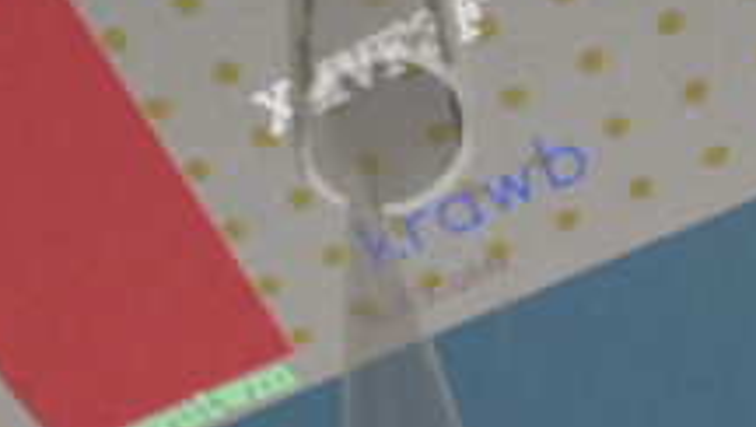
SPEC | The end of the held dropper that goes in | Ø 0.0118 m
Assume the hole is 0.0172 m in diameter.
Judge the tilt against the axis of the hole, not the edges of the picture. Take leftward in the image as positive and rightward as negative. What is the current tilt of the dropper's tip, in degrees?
2°
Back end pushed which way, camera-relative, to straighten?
Away from the camera.
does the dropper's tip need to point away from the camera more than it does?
no
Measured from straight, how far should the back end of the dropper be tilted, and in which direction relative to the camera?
2°, away from the camera
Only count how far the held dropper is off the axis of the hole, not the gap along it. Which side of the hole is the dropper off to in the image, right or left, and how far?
Left, 3 mm
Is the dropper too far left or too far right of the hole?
left
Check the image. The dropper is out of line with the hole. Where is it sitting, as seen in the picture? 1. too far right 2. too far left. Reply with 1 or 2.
2
